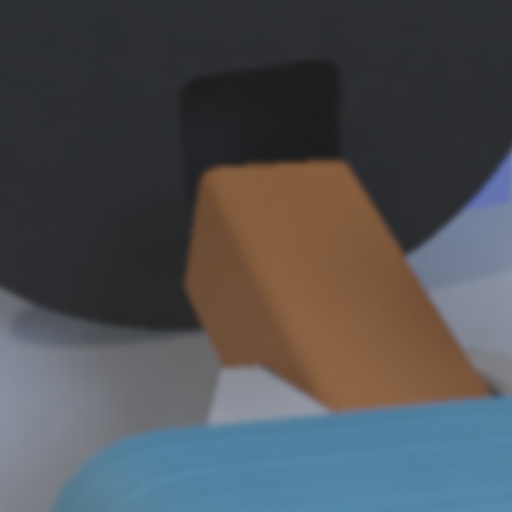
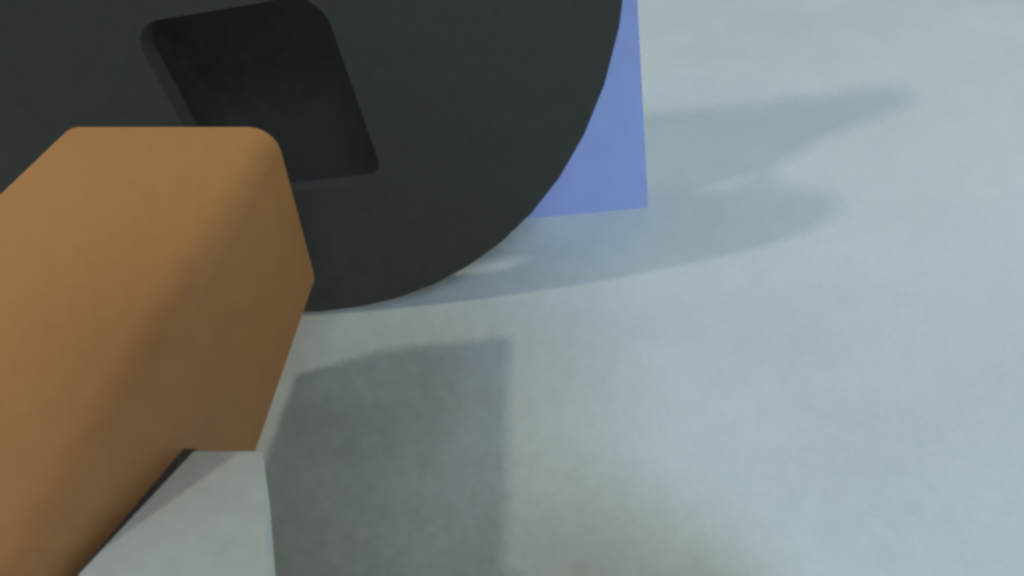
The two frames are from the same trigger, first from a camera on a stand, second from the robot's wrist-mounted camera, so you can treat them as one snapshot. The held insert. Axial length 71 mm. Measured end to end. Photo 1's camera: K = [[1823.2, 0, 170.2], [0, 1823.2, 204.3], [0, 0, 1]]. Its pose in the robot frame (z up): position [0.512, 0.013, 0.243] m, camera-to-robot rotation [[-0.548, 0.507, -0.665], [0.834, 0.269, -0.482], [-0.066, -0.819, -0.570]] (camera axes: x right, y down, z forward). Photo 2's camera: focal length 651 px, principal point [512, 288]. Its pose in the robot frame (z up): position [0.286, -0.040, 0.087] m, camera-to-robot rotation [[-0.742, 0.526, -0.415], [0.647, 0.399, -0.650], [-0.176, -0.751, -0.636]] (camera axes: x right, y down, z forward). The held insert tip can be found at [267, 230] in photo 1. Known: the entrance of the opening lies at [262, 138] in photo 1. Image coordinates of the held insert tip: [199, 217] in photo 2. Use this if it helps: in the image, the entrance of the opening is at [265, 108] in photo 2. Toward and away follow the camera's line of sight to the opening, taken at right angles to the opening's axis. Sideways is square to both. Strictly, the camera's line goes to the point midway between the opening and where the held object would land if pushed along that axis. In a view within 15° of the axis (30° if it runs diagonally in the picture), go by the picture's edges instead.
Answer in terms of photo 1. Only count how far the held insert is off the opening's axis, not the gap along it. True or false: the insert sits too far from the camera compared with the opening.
True
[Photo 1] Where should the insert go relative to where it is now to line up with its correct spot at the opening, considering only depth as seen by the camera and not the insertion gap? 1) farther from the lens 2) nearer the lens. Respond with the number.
2
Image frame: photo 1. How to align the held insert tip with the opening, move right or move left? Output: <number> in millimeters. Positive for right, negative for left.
6
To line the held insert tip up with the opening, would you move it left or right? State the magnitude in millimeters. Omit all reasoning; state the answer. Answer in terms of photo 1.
6 mm right
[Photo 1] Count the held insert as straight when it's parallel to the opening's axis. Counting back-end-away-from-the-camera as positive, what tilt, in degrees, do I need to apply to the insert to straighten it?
-3 degrees
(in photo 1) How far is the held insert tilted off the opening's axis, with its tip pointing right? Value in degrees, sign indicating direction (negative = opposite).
-5
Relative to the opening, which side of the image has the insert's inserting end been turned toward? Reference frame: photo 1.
Left
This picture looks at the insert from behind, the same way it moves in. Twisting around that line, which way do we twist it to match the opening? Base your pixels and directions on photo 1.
Counterclockwise.
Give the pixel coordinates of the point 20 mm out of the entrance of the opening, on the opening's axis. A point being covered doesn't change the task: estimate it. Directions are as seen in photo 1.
[285, 193]
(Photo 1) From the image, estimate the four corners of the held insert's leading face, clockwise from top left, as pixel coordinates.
[202, 168], [353, 160], [327, 287], [183, 298]
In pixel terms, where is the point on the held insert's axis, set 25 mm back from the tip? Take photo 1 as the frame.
[310, 309]
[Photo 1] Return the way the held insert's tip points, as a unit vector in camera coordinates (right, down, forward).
[-0.27, -0.56, 0.79]
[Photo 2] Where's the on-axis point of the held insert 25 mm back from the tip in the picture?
[125, 338]
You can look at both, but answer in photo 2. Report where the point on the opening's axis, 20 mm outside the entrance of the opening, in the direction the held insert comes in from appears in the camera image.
[212, 170]
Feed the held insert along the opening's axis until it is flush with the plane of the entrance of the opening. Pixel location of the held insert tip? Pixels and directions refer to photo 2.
[258, 143]
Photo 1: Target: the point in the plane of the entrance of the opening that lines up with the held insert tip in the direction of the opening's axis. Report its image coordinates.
[243, 166]
